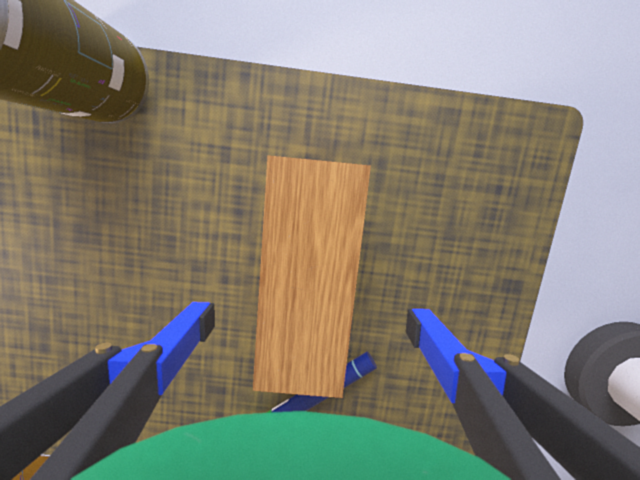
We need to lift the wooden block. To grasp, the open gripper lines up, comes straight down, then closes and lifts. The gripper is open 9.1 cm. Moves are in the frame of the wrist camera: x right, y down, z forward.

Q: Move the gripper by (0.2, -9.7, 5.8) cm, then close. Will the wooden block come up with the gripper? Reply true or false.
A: false

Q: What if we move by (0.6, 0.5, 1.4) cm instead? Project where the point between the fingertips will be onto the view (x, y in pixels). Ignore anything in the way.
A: (322, 321)

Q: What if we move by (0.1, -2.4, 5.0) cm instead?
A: (314, 260)

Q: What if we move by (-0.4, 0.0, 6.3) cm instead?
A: (307, 295)

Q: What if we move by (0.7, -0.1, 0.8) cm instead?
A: (325, 312)
